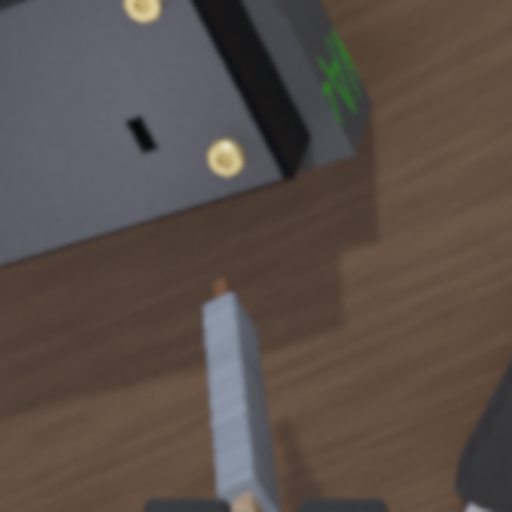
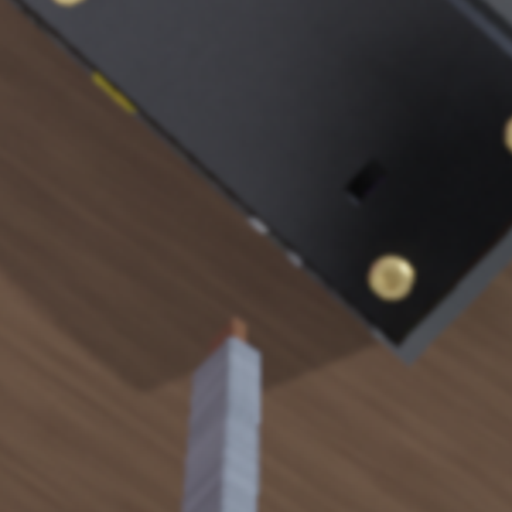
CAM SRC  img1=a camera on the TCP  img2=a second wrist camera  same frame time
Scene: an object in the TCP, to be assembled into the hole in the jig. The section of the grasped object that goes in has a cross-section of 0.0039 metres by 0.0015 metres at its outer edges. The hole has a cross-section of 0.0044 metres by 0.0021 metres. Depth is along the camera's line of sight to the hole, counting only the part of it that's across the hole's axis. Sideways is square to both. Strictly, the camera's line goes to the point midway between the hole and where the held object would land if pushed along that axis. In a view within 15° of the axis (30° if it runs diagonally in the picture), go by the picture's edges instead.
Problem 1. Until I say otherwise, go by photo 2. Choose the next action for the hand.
Swing the object's tail end 15.3 degrees left and 10.9 degrees to the near side, pivoting on its tip. Move the object 5.2 mm right and 20.5 mm to the near side. Then push it straight in.
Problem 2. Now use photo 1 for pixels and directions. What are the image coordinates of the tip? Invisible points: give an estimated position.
(227, 291)
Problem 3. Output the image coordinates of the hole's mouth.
(142, 135)
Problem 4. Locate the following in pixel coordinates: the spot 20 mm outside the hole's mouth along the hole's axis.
(78, 238)
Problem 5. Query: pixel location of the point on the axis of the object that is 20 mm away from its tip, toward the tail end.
(239, 408)
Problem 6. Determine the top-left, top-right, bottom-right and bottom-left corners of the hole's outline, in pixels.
(125, 121), (140, 115), (158, 149), (143, 154)
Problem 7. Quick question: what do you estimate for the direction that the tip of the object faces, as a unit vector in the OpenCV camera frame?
[-0.10, -0.33, 0.94]
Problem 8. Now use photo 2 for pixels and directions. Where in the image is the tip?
(228, 332)
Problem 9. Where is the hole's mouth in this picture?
(365, 181)
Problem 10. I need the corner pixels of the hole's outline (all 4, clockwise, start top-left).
(372, 158), (387, 172), (358, 203), (342, 189)
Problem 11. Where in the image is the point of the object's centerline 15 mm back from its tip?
(223, 432)
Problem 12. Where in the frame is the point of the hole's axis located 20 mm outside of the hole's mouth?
(338, 241)
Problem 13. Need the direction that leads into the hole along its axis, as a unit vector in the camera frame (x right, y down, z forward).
[0.18, -0.11, 0.98]
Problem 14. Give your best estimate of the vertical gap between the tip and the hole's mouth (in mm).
0.6 mm
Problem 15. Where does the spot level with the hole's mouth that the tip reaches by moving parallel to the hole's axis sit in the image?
(229, 330)
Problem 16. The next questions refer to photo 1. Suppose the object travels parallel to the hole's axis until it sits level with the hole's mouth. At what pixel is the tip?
(228, 288)
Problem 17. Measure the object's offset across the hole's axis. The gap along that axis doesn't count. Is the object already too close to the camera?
No
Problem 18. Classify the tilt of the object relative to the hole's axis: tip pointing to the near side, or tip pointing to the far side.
far side
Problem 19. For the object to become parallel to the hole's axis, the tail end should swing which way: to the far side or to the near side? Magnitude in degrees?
far side, 9.8 degrees
